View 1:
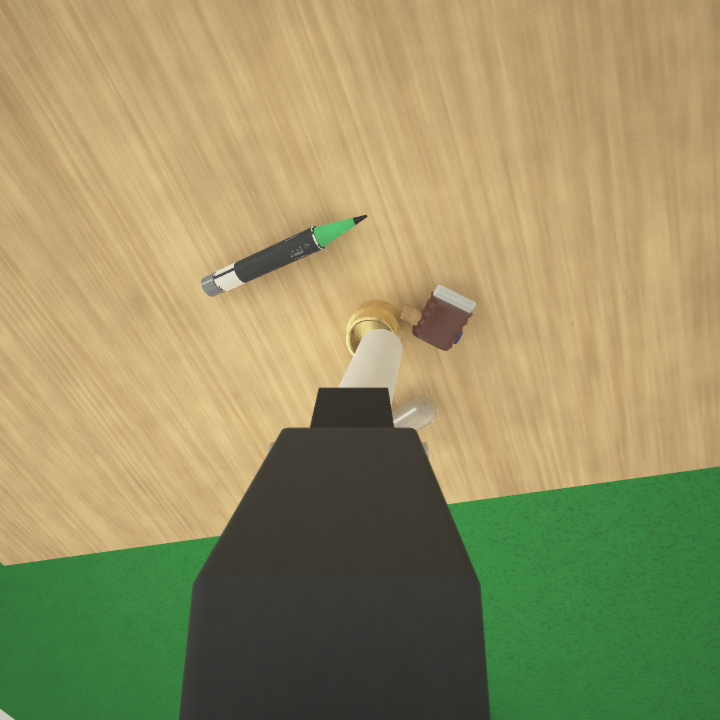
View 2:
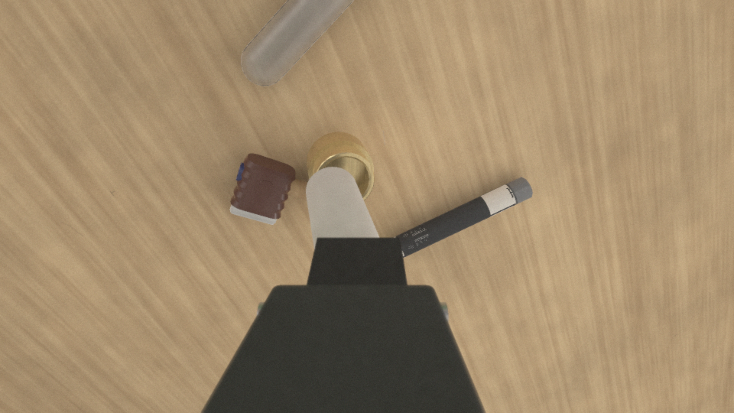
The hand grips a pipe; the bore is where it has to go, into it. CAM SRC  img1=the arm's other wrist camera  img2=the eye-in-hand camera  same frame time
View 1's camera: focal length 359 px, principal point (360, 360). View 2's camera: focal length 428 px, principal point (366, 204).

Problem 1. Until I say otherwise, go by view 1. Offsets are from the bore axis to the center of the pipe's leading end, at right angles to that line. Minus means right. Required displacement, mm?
7.0 mm

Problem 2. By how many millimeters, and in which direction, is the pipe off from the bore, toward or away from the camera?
2.3 mm toward the camera
